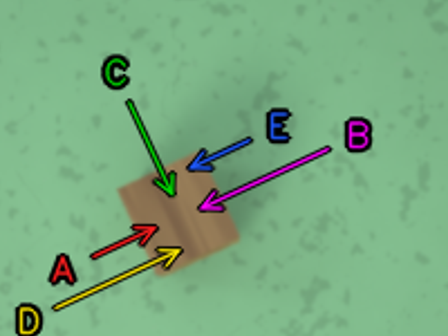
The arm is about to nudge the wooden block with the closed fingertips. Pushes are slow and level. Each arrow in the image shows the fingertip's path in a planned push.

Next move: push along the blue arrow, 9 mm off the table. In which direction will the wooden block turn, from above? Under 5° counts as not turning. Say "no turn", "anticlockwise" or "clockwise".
anticlockwise
